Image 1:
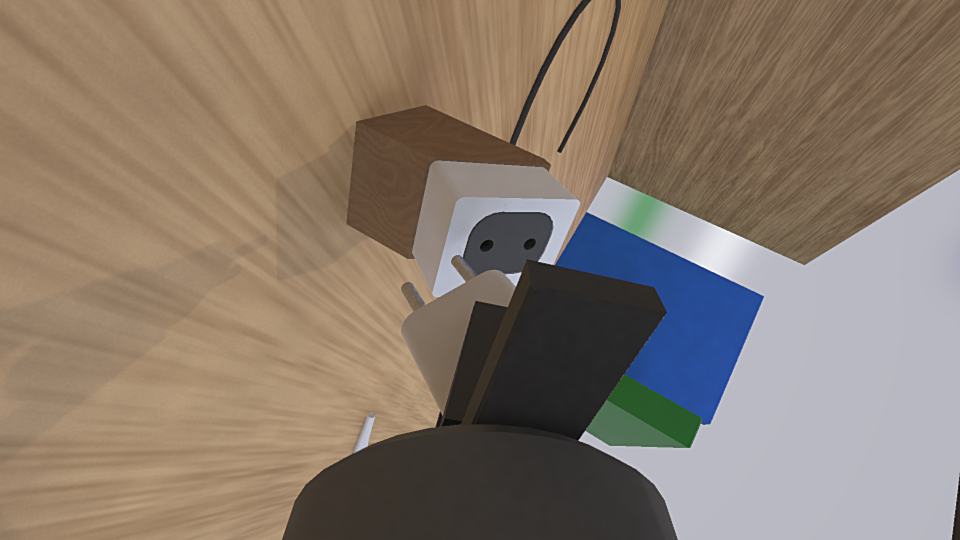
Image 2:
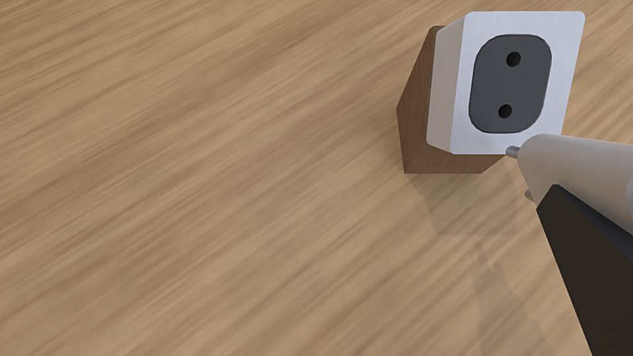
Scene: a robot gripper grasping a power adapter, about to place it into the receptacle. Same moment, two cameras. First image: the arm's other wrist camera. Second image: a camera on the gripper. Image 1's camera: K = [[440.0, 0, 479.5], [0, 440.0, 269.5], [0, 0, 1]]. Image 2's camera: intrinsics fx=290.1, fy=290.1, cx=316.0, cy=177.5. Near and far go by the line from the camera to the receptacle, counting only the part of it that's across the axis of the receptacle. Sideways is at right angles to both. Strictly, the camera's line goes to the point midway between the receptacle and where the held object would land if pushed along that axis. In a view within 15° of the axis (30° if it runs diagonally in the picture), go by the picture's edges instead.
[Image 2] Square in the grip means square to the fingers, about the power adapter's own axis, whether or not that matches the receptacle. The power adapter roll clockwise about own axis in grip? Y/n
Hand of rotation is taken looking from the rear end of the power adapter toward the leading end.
No

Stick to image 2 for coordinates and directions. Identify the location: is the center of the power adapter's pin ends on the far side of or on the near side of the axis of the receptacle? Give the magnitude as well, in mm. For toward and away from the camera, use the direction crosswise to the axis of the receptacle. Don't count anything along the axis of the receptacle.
10 mm to the far side

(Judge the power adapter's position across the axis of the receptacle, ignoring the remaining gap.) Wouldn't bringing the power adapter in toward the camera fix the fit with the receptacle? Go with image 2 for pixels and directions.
Yes

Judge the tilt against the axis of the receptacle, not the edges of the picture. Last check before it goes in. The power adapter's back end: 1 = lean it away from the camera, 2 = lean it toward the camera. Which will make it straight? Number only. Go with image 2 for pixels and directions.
1

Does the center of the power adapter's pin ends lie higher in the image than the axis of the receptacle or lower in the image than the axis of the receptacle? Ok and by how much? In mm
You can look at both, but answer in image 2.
31 mm lower

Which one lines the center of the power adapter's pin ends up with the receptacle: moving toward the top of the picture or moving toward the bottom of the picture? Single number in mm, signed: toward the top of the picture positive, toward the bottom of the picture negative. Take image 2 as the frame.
31

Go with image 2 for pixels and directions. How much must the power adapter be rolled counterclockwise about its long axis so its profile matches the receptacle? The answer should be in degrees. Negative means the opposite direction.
-29.3

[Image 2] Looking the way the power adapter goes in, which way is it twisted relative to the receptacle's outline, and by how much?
Counterclockwise, 29.3°

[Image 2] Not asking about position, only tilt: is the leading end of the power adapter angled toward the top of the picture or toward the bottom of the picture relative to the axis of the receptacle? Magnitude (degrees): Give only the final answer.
0.1° down

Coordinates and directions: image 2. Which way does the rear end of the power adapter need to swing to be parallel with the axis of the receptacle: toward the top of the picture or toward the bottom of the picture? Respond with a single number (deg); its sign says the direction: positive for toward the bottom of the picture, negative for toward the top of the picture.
0.1
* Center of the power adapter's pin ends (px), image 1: [431, 273]
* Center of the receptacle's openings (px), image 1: [508, 244]
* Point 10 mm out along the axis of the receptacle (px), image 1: [521, 261]
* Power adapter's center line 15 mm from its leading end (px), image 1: [449, 298]
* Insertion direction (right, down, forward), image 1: [-0.40, -0.63, 0.67]
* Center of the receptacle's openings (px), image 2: [509, 85]
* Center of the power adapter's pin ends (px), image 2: [520, 172]
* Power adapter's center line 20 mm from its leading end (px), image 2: [554, 186]
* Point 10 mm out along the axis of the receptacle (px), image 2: [527, 84]
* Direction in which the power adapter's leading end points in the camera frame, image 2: [0.13, -0.23, 0.96]
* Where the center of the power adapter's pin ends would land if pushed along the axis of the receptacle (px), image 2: [509, 168]
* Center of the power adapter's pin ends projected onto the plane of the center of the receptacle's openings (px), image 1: [425, 260]

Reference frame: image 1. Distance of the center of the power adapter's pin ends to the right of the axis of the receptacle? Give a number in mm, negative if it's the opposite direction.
-28

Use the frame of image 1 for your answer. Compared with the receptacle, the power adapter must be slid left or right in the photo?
Right
